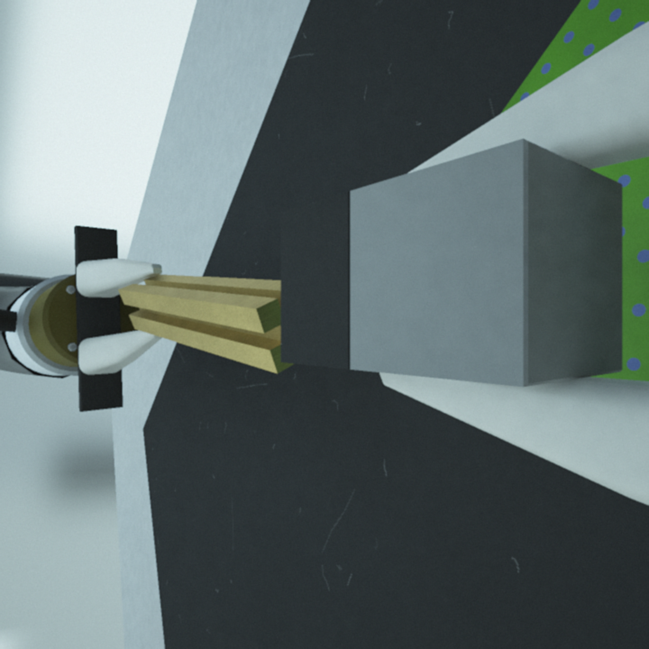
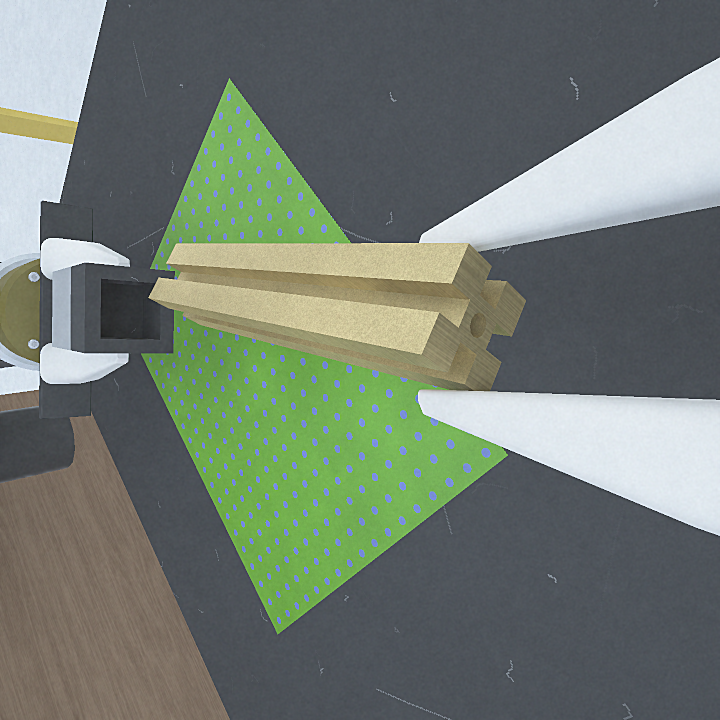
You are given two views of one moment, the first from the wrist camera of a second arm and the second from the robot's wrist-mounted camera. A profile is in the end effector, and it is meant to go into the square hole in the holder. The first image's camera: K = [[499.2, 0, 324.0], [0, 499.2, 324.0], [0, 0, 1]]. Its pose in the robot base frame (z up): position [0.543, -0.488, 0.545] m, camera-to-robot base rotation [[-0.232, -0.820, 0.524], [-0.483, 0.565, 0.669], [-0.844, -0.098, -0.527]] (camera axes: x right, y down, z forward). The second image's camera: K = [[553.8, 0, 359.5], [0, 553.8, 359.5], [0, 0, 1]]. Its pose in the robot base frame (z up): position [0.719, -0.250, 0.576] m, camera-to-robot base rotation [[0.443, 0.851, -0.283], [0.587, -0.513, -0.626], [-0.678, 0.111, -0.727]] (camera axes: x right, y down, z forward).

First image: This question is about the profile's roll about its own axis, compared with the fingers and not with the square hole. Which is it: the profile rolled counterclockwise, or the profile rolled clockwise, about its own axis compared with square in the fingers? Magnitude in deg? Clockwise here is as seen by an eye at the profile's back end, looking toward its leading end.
23° clockwise

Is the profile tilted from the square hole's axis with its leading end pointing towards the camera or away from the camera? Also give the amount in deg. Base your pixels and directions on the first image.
1° towards

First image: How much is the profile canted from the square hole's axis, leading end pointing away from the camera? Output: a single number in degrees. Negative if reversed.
-1

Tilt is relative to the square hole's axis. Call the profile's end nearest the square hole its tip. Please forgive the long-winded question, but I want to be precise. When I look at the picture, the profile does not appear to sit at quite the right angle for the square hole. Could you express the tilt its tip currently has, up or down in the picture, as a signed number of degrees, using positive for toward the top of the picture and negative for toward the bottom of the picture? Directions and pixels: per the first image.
-6°

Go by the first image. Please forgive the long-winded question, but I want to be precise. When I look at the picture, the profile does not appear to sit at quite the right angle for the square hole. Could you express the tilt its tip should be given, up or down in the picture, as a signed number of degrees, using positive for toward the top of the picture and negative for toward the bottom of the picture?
+6°

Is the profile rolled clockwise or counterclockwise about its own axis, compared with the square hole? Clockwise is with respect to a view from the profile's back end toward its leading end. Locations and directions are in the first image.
clockwise

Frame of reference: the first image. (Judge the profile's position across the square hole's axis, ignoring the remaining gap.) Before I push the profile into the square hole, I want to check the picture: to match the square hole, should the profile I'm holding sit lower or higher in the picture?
higher

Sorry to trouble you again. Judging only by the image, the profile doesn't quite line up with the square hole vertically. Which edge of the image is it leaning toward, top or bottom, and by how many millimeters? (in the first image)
Bottom, 9.0 mm

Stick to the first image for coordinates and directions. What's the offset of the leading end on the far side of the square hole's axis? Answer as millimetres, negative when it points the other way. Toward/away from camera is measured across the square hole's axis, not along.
9.0
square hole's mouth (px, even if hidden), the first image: (337, 290)
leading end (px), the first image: (294, 327)
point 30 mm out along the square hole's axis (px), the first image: (266, 296)
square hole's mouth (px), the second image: (131, 310)
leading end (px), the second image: (188, 285)
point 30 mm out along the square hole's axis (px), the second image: (161, 309)
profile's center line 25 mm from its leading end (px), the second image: (222, 290)
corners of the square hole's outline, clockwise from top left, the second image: (101, 278), (161, 283), (160, 339), (100, 338)
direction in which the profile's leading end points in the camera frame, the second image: [-0.64, -0.16, 0.75]
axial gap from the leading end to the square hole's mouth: 29.4 mm
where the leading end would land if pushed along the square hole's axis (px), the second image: (157, 288)
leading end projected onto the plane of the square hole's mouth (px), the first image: (366, 327)

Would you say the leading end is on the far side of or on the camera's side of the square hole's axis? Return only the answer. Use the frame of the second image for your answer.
far side
